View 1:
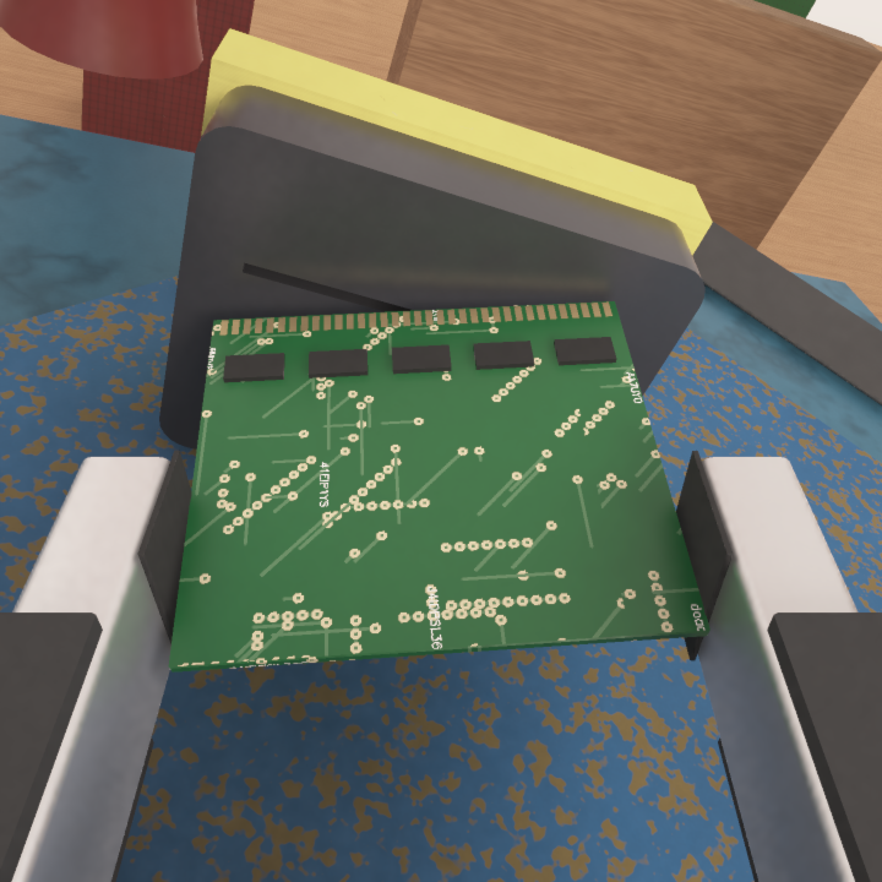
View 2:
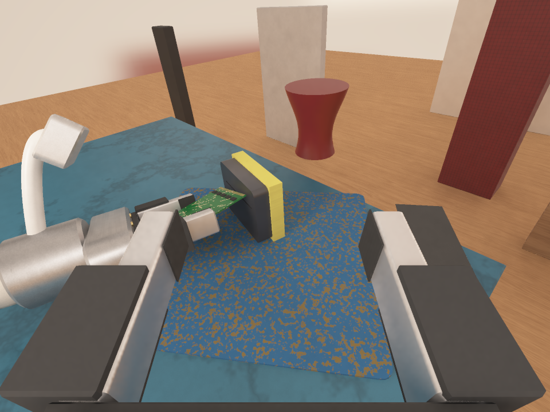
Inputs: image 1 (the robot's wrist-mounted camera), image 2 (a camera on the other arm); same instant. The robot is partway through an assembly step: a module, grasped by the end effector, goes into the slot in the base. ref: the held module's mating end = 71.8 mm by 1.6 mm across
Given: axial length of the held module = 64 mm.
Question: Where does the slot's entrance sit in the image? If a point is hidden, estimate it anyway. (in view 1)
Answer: [435, 321]
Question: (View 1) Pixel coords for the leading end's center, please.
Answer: [416, 313]
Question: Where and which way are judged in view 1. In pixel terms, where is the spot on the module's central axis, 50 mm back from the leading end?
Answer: [436, 556]
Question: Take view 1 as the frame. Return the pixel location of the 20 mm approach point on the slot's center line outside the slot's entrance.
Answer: [434, 388]
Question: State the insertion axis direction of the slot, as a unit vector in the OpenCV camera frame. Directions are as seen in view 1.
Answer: [0.01, -0.68, 0.73]
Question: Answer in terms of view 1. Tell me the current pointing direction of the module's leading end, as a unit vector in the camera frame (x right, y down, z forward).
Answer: [-0.07, -0.79, 0.61]
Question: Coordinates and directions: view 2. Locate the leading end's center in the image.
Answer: [232, 190]
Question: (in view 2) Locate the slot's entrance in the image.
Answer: [237, 193]
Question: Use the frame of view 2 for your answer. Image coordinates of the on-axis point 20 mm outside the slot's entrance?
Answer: [222, 199]
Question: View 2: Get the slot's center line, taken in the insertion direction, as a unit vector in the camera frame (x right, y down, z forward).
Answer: [0.86, -0.34, 0.38]
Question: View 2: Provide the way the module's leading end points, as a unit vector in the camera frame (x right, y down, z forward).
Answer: [0.77, -0.51, 0.39]
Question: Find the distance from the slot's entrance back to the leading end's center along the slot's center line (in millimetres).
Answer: 4.3 mm
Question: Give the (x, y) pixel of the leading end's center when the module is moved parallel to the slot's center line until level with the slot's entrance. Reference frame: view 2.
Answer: [235, 189]
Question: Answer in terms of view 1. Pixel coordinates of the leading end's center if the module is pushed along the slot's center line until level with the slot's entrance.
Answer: [417, 299]
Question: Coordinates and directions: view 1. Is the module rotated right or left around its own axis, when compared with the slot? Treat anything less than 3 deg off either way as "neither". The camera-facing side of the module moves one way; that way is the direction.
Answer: Left
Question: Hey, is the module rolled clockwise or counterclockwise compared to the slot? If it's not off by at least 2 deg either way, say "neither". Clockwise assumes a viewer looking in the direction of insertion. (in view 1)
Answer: Counterclockwise
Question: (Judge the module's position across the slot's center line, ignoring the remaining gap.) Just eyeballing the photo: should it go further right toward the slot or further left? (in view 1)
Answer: It should go further right.
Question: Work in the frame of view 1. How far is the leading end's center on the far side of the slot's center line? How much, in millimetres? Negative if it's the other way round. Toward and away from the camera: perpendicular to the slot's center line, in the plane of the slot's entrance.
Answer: -4.6
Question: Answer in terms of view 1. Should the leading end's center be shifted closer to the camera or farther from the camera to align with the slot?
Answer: Farther
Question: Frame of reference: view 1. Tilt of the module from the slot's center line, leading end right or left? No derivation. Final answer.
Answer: Left
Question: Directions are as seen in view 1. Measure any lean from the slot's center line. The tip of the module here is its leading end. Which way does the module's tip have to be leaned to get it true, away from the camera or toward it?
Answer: Away
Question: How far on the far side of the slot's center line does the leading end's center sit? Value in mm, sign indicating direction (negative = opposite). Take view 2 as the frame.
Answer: 1.9
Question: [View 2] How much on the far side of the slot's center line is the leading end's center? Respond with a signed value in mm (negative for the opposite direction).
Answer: 1.9
